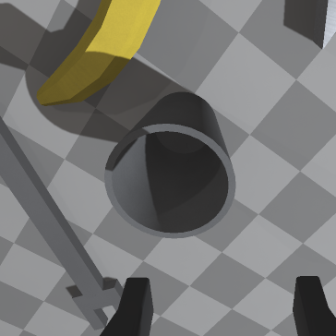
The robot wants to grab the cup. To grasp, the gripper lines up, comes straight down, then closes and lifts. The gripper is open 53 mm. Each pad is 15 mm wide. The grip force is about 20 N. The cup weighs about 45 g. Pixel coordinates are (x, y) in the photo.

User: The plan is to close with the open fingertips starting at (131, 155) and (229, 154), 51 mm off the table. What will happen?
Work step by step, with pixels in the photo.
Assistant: Way in: a finger hits the cup at (106, 165).
Answer: A finger hits the cup on the way in.
